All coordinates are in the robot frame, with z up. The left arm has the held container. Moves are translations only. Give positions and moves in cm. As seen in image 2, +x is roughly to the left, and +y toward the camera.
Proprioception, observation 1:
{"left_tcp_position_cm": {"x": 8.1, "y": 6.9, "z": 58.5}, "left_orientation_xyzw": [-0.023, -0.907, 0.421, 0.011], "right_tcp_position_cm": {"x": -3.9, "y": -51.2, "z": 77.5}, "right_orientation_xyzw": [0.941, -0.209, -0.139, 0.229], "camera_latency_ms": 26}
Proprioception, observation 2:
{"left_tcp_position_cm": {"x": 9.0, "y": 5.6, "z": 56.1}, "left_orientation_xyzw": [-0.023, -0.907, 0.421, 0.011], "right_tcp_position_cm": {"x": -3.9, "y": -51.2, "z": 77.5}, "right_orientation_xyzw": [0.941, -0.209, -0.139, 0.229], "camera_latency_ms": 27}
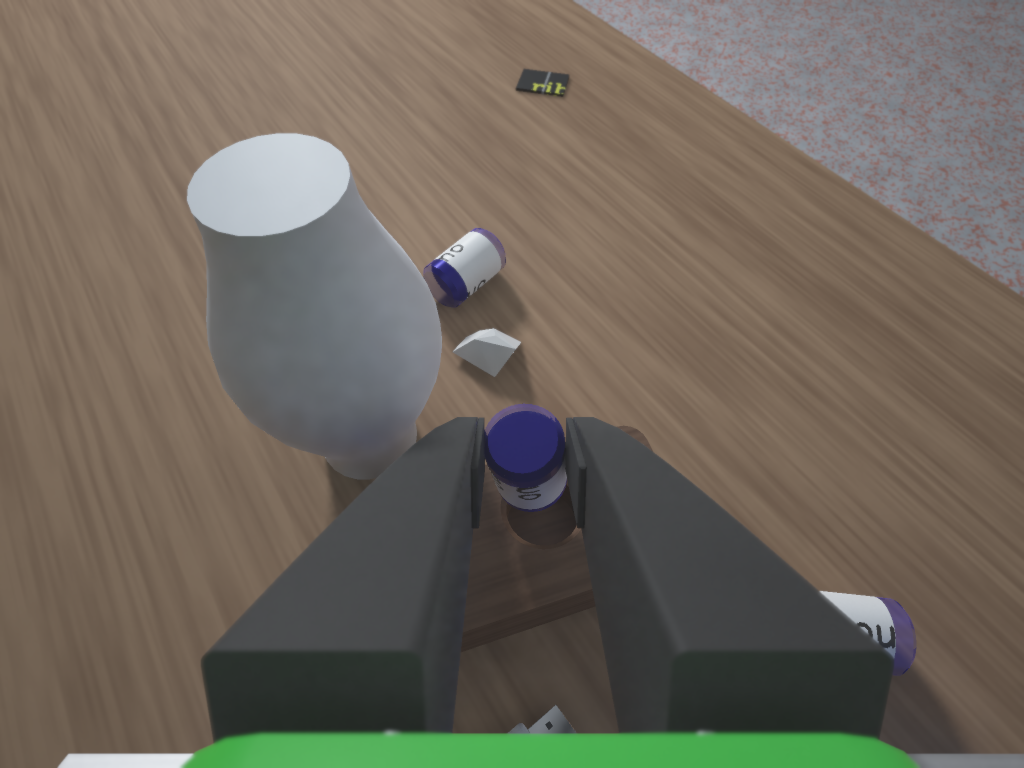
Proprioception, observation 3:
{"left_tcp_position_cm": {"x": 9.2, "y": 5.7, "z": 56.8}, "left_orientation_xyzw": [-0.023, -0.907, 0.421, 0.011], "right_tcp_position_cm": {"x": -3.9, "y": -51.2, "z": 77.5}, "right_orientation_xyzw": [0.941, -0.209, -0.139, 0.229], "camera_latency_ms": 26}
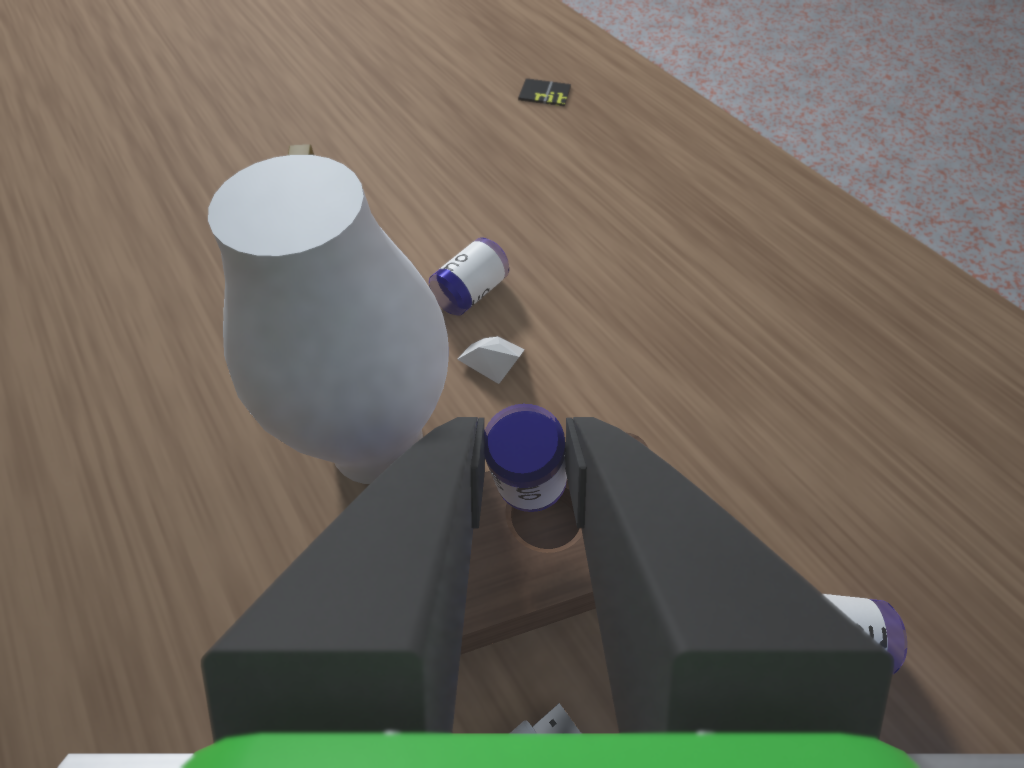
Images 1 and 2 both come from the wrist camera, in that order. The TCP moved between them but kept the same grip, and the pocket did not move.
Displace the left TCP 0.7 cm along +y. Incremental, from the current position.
{"x": 0.0, "y": 0.7, "z": 0.0}
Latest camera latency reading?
26 ms
